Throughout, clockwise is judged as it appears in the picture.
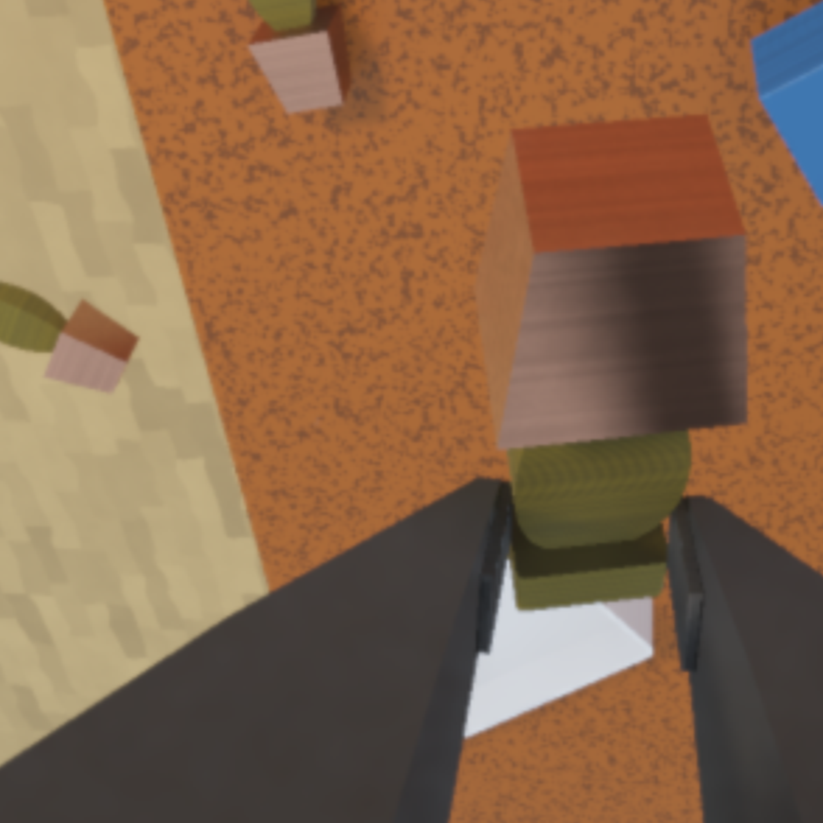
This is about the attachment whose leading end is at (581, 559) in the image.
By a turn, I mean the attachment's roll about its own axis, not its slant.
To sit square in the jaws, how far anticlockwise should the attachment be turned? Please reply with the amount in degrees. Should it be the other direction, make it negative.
-12.6
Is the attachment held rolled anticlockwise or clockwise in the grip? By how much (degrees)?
12.6 degrees anticlockwise
